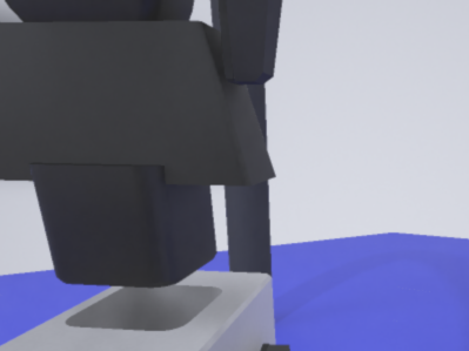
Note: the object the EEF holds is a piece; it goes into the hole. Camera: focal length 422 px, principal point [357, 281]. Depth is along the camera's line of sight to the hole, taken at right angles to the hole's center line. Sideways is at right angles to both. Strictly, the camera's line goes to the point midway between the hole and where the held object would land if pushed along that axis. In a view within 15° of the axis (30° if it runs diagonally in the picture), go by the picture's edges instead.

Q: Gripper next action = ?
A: It's lined up and straight, so push it straight in.
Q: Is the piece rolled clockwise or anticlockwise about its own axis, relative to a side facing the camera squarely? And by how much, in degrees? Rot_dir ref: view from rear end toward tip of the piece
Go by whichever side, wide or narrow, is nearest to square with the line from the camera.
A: 33 degrees clockwise
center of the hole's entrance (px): [151, 304]
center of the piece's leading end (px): [145, 267]
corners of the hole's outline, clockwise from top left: [53, 325], [131, 282], [228, 287], [177, 332]
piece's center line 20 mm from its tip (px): [128, 163]
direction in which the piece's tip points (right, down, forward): [-0.01, 0.94, 0.33]
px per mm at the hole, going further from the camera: 1.7
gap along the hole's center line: 7.9 mm
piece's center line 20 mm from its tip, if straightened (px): [128, 163]
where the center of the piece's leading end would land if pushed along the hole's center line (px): [151, 304]
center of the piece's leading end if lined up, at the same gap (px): [145, 267]
